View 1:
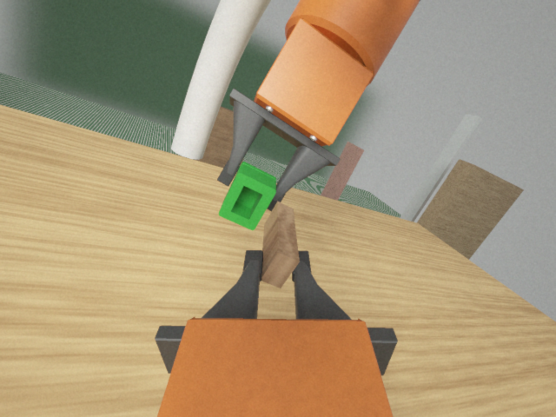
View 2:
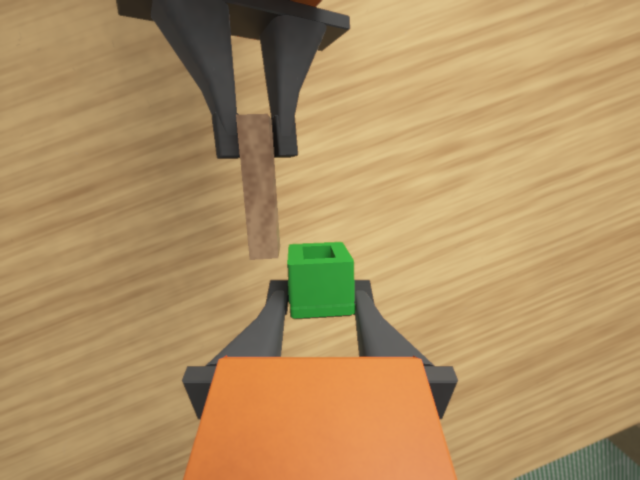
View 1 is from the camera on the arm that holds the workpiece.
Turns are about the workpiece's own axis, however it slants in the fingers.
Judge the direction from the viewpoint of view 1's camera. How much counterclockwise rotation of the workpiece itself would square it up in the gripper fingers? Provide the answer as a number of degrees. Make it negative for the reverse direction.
27
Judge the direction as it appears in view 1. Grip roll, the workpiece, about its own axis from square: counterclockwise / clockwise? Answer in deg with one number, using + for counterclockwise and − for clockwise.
-27
